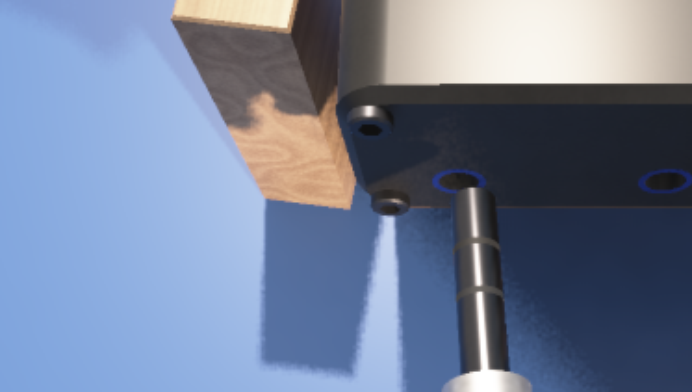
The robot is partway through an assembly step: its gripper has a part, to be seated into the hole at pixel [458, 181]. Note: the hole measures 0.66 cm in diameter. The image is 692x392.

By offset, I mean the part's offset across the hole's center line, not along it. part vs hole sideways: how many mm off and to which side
2 mm, right
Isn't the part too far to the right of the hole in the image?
Yes
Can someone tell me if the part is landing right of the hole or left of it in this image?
It's landing right of it.
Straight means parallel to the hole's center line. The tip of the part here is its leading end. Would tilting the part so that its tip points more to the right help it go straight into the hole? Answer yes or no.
yes
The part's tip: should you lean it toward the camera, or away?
toward
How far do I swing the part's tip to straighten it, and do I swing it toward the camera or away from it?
11°, toward the camera
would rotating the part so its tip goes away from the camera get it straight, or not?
no
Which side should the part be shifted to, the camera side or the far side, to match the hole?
The far side, 19 mm.
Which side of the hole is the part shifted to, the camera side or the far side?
The camera side, 19 mm.
